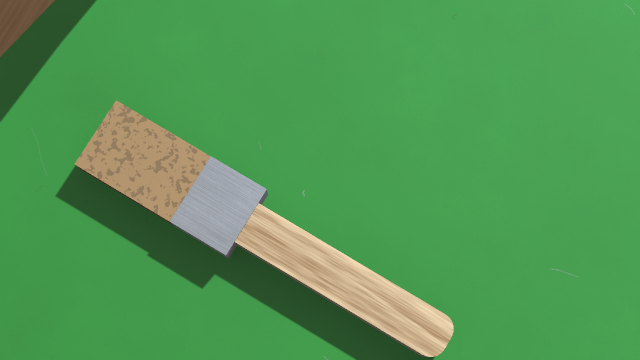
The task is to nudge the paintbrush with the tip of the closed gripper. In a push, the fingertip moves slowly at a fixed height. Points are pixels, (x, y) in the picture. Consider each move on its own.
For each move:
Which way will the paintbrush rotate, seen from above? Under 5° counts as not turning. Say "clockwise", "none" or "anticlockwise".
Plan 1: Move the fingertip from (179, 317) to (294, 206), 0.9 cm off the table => anticlockwise
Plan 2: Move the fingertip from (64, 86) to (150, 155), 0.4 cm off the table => none
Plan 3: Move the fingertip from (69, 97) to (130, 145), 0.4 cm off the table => none
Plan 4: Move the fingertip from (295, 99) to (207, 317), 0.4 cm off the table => anticlockwise
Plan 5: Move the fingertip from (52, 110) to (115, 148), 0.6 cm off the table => none
